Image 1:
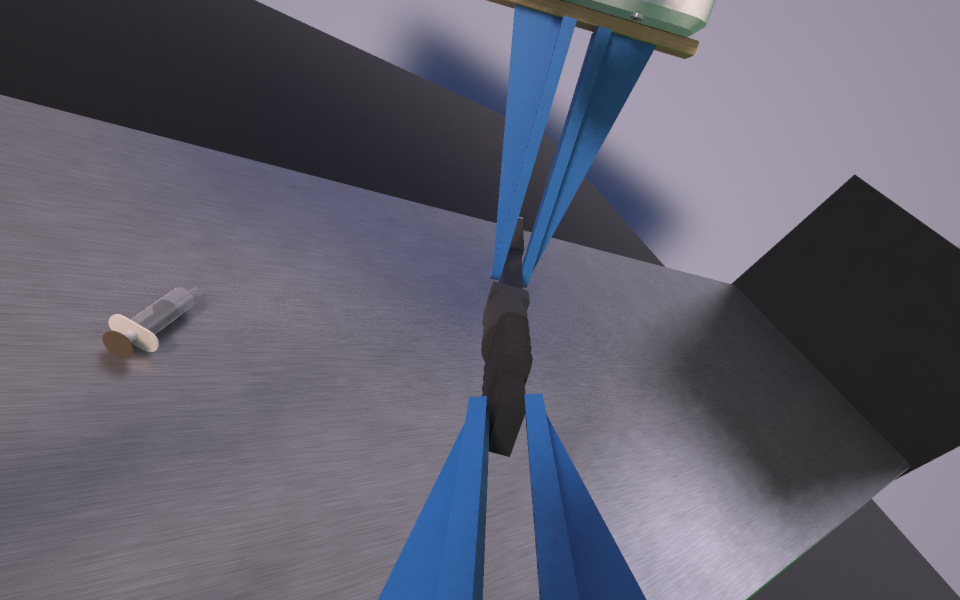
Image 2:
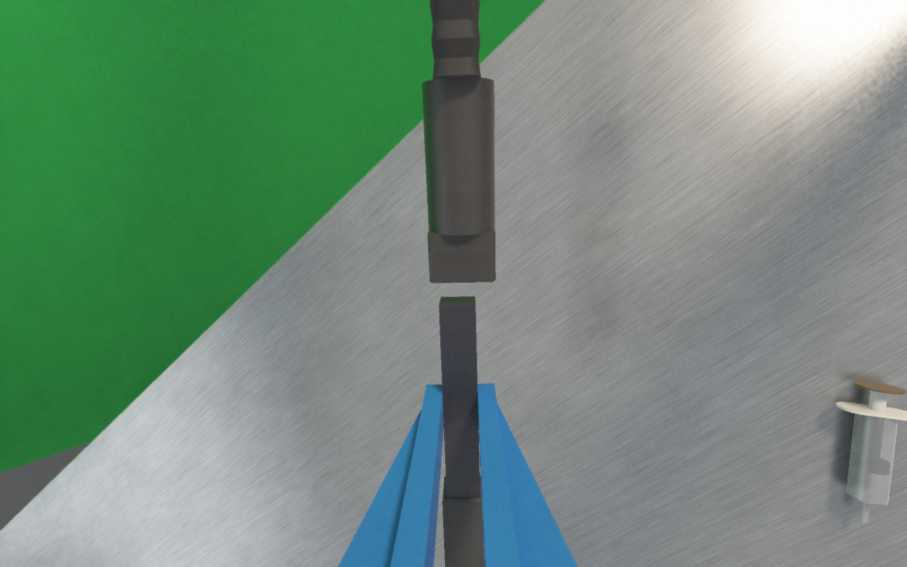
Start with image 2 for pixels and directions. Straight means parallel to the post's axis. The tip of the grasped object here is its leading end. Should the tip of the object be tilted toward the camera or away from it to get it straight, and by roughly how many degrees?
Toward the camera, 4°
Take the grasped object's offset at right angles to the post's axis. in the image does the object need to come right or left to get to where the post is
left
